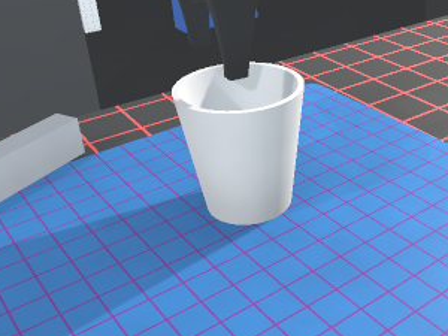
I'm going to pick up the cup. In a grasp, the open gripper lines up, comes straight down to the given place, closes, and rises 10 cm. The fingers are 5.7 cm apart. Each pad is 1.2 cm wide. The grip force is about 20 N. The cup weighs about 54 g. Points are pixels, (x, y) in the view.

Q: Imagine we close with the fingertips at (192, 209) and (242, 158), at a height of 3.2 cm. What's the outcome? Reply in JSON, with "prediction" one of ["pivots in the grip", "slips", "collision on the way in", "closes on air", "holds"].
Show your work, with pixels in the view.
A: Way in: clear.
The fingers overlap it by 4.6 cm from their tips.
Width at the pads: 0.8 cm
Once gripped, the pads press on it about 5° from head-on.
Weight: about 54 g
Center of mass: (244, 149), 3.2 cm horizontally from the middle of where it's gripped
The pads can hold that.
Answer: {"prediction": "holds"}
